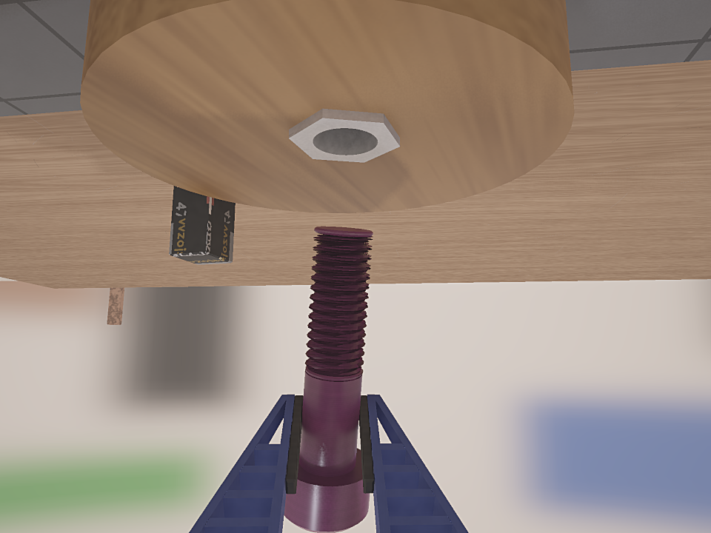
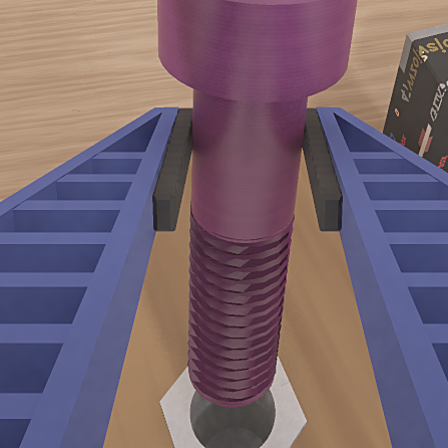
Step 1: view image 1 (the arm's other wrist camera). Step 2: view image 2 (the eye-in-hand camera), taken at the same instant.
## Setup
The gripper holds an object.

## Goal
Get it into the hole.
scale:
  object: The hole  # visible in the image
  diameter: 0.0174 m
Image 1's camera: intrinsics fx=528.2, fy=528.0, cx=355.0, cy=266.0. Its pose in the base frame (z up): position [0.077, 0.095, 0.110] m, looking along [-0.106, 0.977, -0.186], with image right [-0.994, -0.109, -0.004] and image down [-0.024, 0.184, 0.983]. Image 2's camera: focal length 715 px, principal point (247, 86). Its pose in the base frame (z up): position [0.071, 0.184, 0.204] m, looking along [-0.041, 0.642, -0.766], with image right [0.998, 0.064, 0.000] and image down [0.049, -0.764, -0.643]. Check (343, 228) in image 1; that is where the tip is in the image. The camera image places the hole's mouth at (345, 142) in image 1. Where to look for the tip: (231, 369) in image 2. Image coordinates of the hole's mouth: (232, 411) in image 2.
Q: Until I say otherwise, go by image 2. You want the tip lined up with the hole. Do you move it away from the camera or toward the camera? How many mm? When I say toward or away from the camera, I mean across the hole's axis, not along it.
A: 0 mm
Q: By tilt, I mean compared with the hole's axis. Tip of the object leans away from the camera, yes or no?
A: No
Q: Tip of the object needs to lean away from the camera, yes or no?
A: Yes
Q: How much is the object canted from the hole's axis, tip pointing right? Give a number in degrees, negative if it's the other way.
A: -4.4
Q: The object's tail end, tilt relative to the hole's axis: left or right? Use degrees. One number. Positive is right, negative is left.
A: 4.4
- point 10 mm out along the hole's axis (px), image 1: (345, 178)
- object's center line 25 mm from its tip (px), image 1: (337, 322)
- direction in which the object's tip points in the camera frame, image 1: [0.07, -0.99, -0.13]
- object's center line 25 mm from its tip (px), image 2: (238, 267)
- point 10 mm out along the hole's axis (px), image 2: (231, 395)
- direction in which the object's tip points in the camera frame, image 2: [-0.06, 0.85, 0.52]
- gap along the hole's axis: 24 mm
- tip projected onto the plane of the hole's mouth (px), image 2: (233, 409)
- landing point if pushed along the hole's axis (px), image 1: (344, 143)
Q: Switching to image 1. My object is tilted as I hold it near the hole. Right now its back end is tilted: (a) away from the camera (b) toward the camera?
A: a
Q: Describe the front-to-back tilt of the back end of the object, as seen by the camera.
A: Leaning away from the camera
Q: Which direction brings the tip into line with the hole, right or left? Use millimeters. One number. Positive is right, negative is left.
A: 0
